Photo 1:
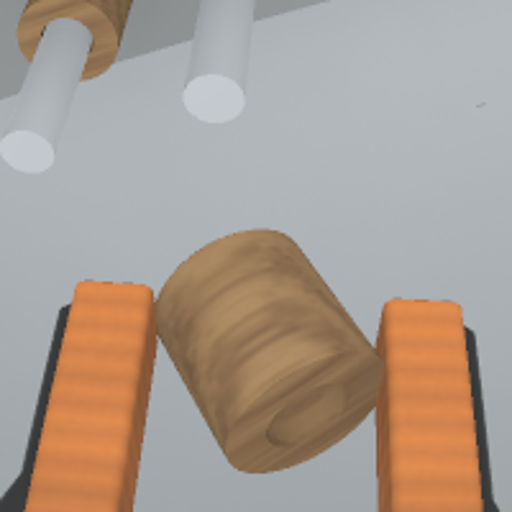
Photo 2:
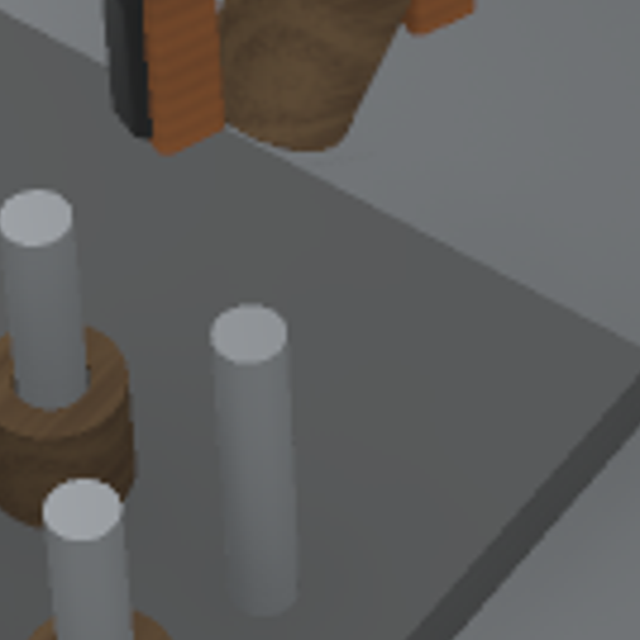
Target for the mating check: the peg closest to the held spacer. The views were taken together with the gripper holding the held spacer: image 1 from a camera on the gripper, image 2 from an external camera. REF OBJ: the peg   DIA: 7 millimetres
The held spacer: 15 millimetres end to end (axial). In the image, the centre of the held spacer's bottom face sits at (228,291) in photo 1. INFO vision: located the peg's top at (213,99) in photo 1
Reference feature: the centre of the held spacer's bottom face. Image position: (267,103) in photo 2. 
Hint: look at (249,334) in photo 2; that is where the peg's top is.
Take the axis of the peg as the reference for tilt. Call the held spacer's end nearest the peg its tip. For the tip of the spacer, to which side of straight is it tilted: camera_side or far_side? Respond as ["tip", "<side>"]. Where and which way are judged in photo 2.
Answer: ["tip", "camera_side"]
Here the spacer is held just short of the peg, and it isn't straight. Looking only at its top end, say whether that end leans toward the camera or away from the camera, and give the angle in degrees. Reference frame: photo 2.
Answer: Away from the camera, 17°
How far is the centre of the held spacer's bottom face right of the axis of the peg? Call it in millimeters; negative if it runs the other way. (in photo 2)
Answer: 2.8
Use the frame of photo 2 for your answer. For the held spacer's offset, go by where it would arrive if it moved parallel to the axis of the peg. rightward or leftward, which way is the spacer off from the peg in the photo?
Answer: rightward
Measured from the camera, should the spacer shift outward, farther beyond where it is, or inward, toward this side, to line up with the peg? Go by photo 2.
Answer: Inward
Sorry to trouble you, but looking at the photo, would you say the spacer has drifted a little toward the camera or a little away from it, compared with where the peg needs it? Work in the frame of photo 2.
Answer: away
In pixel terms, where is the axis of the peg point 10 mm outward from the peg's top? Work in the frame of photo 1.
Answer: (205,158)
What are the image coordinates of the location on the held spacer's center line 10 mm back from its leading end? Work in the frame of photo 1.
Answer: (280,371)
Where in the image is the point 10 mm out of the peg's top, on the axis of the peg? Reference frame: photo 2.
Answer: (245,264)
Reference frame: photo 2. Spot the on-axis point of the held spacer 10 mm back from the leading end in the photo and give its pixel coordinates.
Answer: (310,14)
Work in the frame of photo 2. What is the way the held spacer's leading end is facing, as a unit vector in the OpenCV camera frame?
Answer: [-0.40, 0.80, 0.44]
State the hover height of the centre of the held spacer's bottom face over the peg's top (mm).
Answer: 28.7 mm
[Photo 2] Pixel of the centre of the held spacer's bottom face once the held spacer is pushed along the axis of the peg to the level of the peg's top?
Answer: (278,309)
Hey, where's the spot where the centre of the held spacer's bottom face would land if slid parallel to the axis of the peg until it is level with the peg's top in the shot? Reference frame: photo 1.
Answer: (247,93)
